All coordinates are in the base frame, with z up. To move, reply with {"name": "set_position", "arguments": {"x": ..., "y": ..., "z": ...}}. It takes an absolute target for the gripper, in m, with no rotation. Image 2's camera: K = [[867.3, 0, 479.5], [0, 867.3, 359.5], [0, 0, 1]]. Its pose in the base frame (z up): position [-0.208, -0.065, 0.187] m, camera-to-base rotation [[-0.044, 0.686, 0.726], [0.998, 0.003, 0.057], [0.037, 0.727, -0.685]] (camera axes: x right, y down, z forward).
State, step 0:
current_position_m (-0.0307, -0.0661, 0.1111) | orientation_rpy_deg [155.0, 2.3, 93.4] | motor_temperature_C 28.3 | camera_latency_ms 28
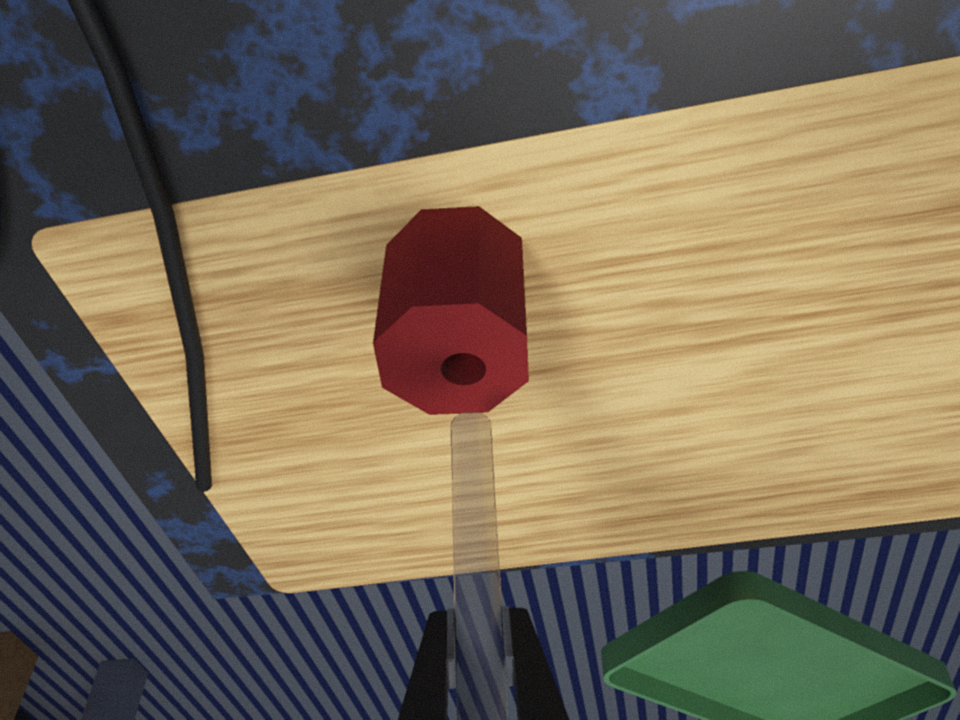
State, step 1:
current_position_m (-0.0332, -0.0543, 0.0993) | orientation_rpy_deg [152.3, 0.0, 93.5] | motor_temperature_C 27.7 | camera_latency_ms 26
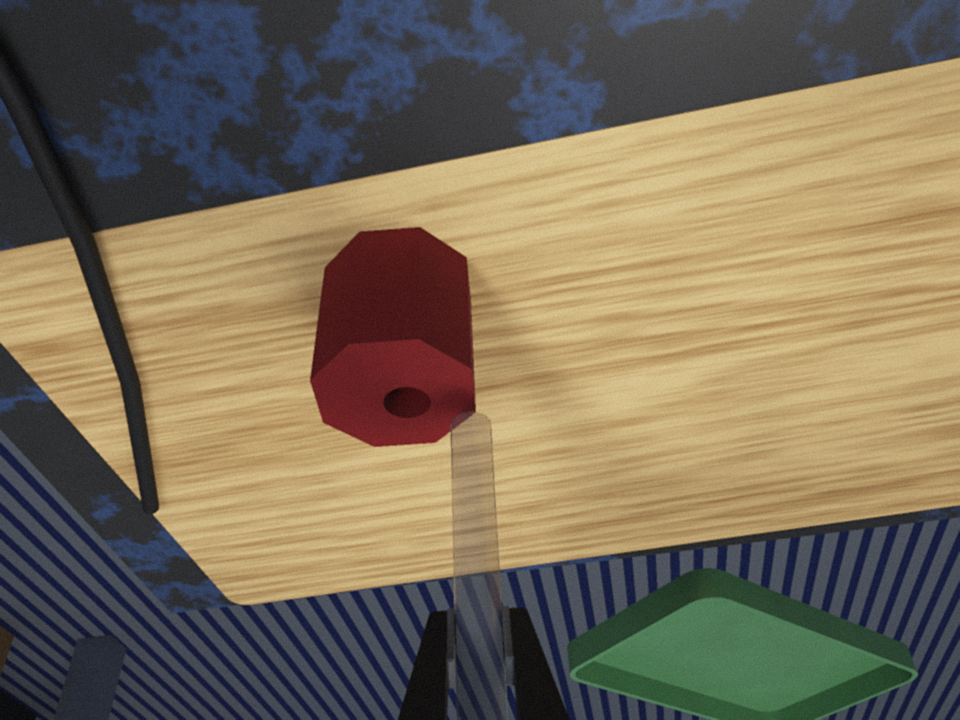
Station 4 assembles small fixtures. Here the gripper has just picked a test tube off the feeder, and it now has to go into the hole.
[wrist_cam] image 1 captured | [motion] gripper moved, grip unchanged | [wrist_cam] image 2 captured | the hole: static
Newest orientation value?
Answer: [152.3, 0.0, 93.5]
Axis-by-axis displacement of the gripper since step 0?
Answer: (-0.0025, 0.0118, -0.0118)
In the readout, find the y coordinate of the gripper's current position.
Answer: -0.0543 m
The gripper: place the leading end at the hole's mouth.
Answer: {"name": "set_position", "arguments": {"x": -0.0322, "y": -0.0703, "z": 0.0922}}
